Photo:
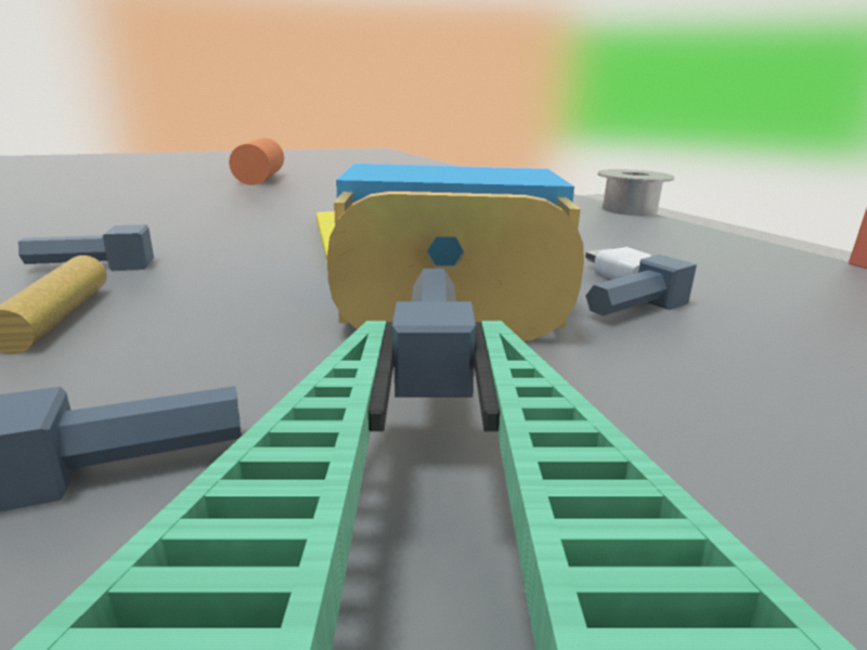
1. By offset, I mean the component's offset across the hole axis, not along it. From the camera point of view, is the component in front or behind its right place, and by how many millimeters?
Behind, 4.6 mm

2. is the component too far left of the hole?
yes

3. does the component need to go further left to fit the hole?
no
